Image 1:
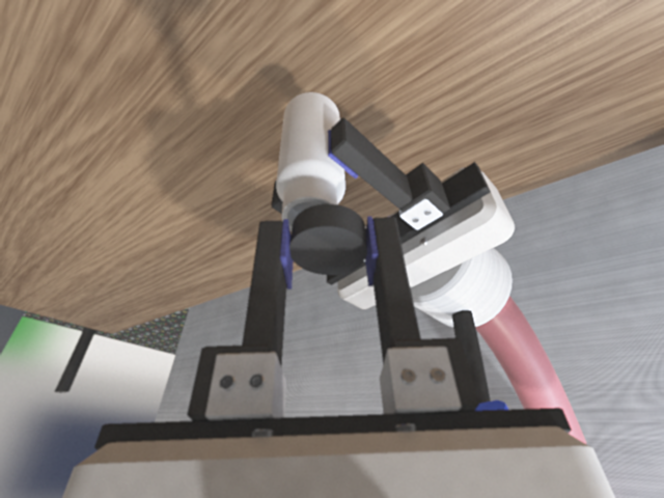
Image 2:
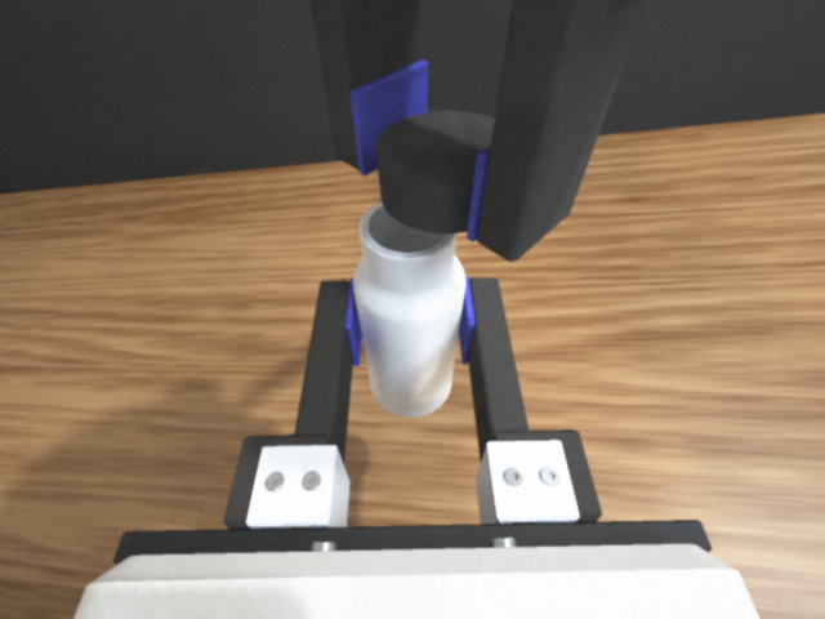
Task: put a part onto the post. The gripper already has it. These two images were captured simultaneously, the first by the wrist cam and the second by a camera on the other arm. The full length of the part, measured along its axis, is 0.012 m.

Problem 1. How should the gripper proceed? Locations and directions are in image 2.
Tilt the part's rear end 2 degrees nearer to the camera, pivoting on its leading end. Move the part 9 mm to the left and 2 mm further from the camera. Then guide it straight on.
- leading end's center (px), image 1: [328, 230]
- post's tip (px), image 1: [310, 218]
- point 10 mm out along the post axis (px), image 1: [310, 235]
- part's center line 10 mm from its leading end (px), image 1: [328, 248]
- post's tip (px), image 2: [408, 224]
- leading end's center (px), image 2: [446, 192]
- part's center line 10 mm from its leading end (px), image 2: [447, 153]
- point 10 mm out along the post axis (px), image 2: [407, 192]
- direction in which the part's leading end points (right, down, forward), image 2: [0.04, 0.65, 0.76]
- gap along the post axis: 12 mm
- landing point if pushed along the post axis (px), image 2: [443, 230]
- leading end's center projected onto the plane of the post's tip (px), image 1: [328, 210]
